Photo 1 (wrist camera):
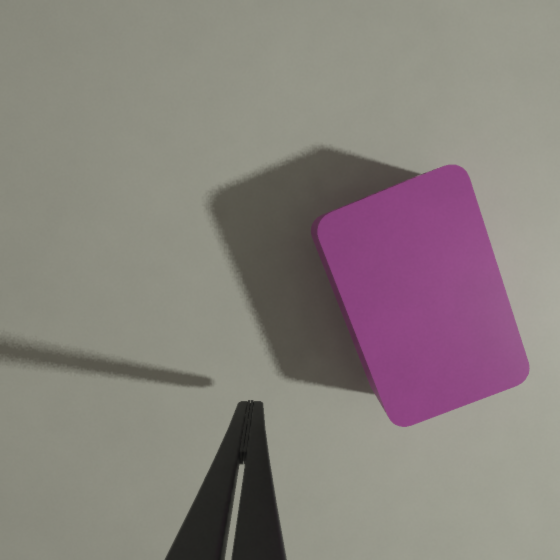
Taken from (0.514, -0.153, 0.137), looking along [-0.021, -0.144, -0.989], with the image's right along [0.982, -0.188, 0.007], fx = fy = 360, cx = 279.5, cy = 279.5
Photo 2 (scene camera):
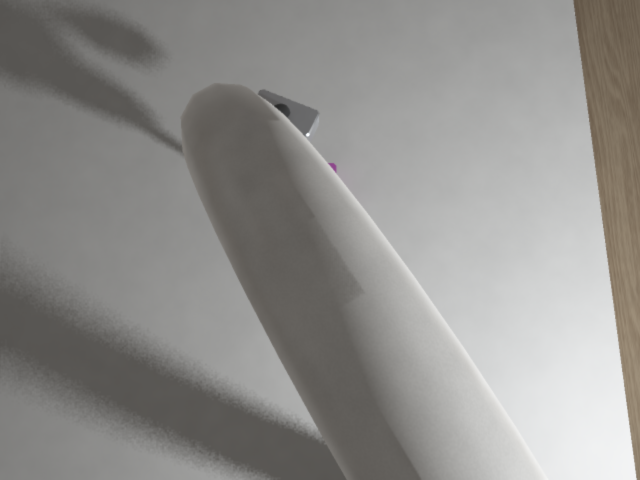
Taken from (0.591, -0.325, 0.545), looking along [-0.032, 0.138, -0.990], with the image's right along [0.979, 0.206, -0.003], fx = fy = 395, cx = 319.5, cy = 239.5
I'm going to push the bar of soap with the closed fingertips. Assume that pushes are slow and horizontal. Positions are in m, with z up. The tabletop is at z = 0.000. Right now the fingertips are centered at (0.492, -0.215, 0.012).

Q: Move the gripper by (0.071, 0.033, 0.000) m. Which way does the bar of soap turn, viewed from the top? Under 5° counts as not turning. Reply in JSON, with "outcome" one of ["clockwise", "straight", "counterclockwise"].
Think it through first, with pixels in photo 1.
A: The push goes from (250, 405) to (428, 283).
In photo 1, it goes mostly right.
The center of mass is at (413, 296).
The push's line passes through the center of mass.
Pushing right, through the center of mass, slides it with almost no turn.
Answer: {"outcome": "straight"}
